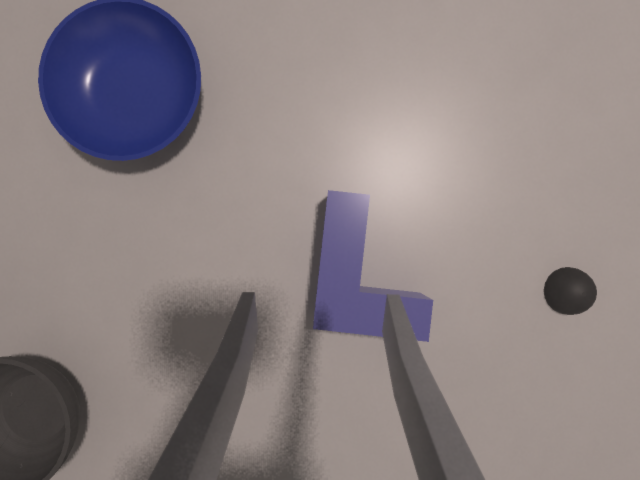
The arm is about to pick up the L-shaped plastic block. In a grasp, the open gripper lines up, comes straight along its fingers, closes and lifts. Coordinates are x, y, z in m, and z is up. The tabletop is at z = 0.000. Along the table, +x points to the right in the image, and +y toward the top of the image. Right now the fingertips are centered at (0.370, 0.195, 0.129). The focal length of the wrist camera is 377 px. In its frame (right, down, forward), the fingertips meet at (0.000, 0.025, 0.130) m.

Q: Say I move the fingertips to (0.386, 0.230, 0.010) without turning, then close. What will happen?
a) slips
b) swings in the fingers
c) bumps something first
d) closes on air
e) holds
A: e
